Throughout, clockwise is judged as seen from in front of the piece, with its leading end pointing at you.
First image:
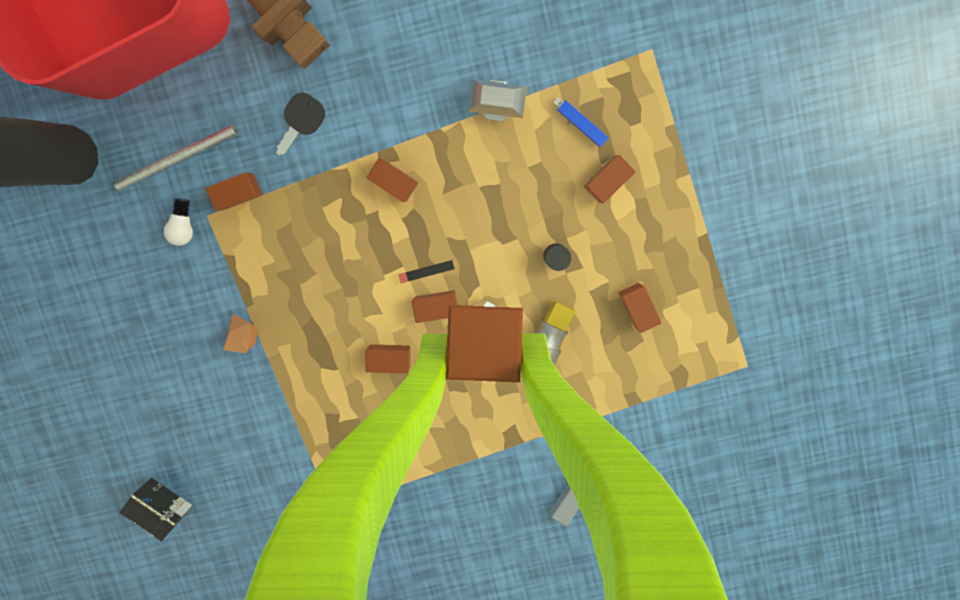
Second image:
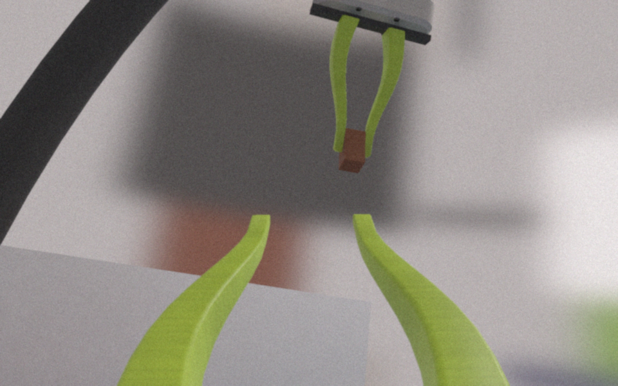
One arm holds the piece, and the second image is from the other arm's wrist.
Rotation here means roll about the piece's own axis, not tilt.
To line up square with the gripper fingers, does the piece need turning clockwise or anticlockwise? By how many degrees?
clockwise, 3°
